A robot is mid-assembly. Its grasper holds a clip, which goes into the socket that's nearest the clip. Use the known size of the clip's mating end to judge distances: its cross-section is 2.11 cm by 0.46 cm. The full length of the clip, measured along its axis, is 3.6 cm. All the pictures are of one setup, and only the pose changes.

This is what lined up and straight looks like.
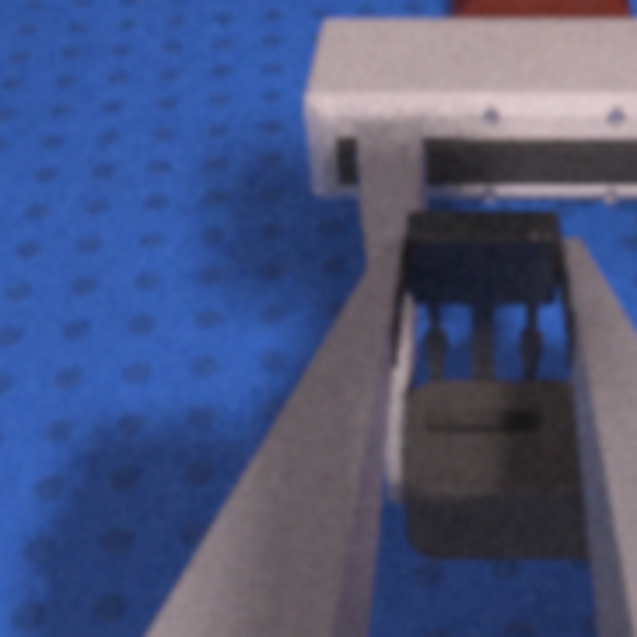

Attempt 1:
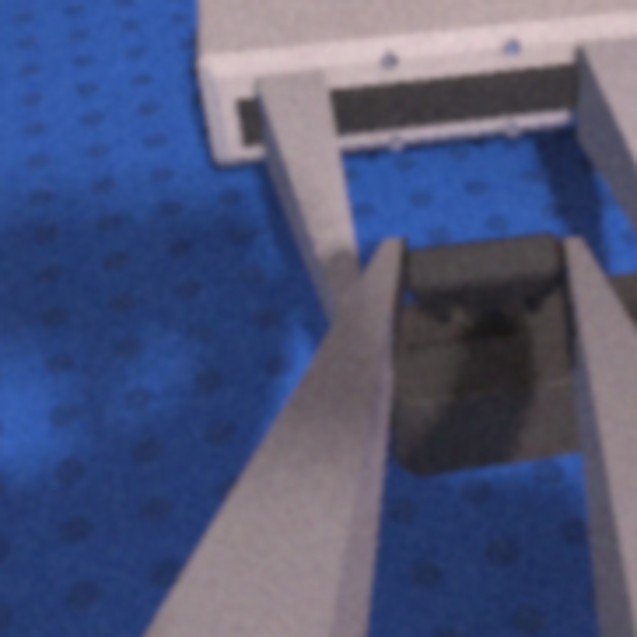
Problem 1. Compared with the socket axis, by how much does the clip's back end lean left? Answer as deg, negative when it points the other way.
+3
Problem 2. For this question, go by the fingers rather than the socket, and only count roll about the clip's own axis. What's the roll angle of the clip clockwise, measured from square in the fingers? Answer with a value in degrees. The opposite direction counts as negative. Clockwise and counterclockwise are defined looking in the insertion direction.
-6
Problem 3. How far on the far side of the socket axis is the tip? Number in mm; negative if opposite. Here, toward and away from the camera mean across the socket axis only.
+1
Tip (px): [489, 307]
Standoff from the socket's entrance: 5 mm

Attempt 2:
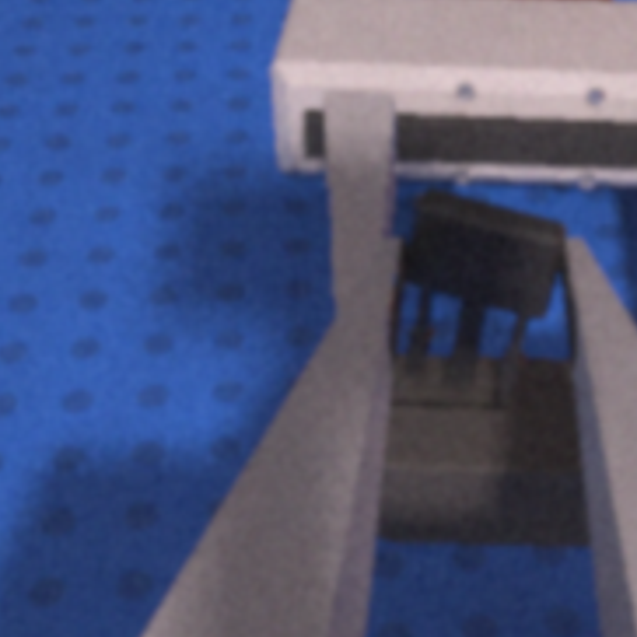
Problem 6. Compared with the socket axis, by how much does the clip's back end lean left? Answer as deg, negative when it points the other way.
-6
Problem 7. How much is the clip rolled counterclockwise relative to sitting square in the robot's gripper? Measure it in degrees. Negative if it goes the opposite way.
-15
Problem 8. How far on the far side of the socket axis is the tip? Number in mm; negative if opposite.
+1
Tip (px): [460, 385]
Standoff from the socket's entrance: 2 mm

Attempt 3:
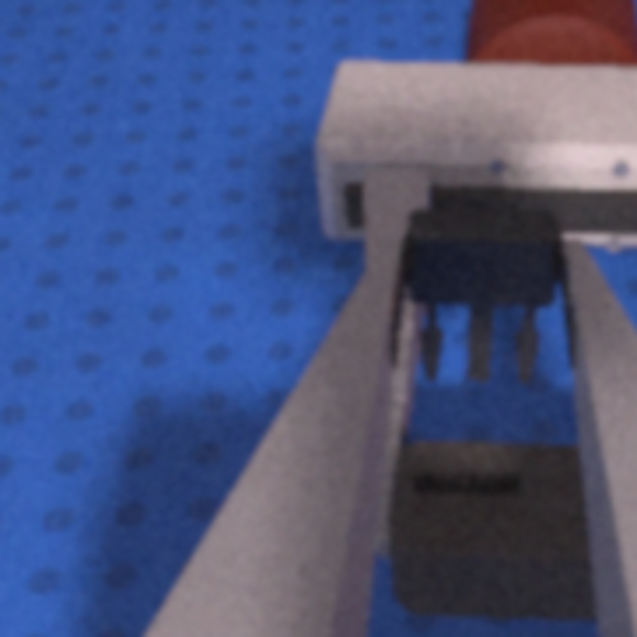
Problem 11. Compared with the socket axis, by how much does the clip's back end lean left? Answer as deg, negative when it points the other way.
-2
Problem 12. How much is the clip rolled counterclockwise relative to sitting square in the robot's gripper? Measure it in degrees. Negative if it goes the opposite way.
0
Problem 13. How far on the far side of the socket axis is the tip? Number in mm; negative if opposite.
+4
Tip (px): [477, 373]
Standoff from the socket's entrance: 27 mm

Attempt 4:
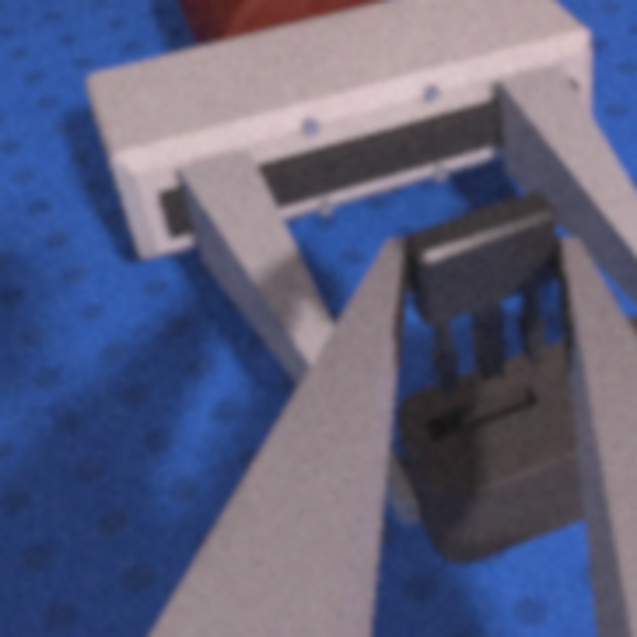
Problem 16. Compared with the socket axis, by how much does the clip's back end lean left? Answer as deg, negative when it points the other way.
+1
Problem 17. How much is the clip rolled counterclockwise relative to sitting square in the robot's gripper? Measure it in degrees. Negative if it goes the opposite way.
+25
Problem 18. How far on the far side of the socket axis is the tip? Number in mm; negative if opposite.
+1
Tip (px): [490, 371]
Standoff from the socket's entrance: 10 mm

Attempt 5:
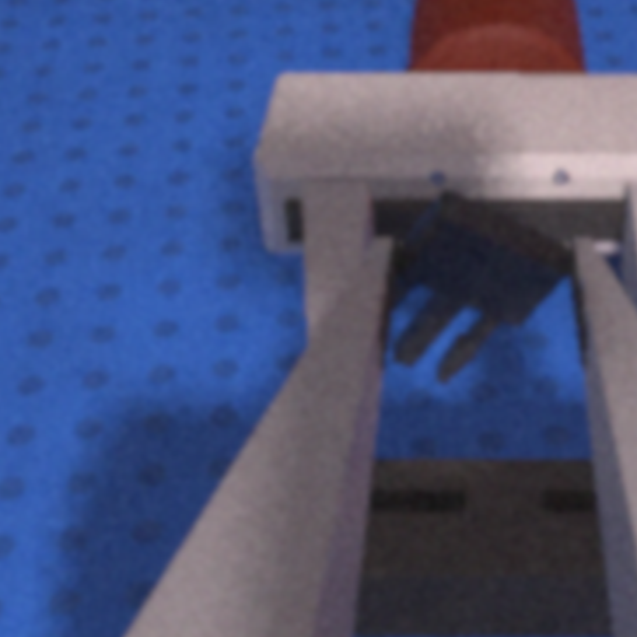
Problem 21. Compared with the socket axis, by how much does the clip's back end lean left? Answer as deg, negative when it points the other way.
-32
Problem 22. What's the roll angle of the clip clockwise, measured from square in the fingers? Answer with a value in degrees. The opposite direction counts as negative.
0
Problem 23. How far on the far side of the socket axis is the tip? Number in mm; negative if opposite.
+8
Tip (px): [400, 357]
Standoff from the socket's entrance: 32 mm

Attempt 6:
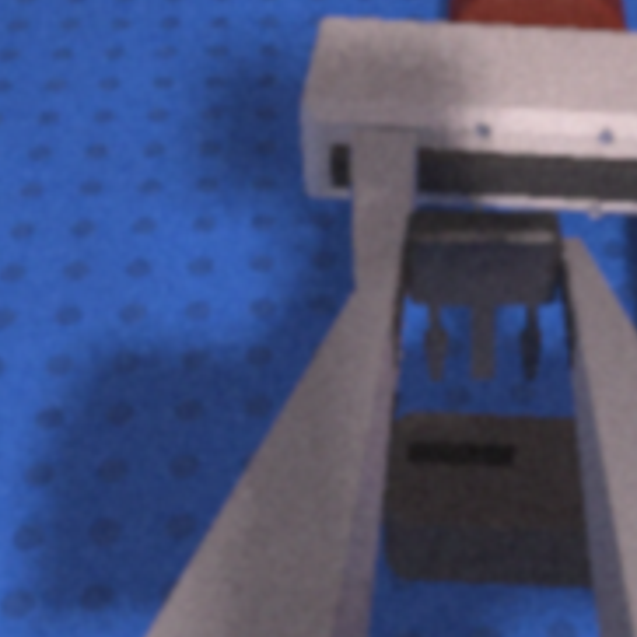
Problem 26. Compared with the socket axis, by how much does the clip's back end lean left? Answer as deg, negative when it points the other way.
+3
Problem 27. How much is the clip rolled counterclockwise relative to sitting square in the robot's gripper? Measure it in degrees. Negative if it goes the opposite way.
0
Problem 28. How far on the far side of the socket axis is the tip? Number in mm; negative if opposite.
-1
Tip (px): [483, 372]
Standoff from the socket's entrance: 27 mm

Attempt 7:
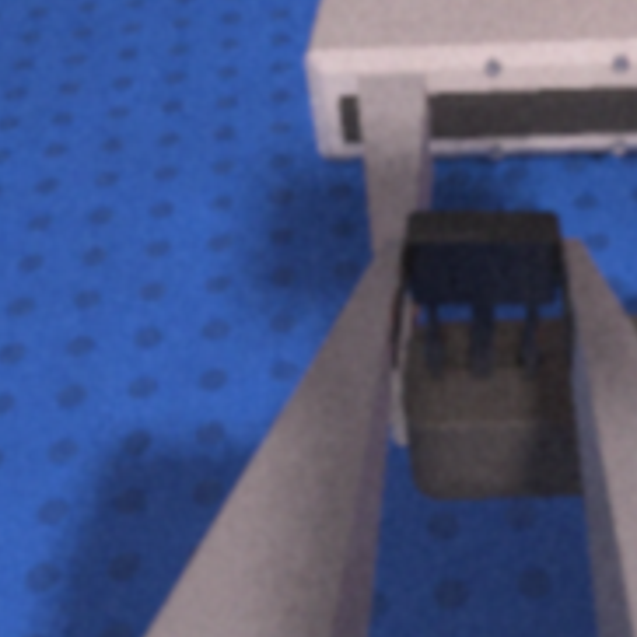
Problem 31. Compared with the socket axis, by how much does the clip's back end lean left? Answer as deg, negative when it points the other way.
-2
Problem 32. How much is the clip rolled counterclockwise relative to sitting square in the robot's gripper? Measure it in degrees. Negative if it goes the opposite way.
0
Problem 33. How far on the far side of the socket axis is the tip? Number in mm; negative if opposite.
-6
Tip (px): [483, 372]
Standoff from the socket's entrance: 3 mm
